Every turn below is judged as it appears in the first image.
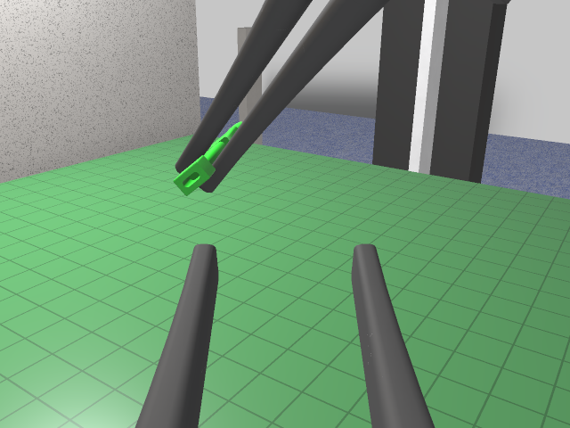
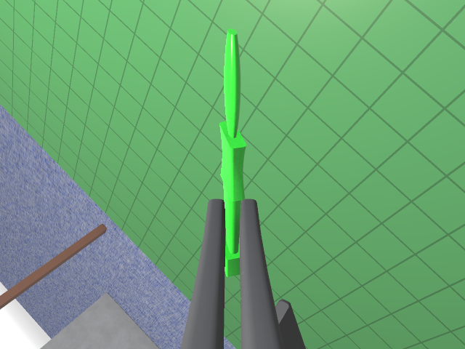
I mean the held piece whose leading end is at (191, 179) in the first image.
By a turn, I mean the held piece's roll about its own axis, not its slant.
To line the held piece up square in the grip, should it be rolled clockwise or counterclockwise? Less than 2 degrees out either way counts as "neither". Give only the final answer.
counterclockwise
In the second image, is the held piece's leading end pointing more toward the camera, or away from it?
away
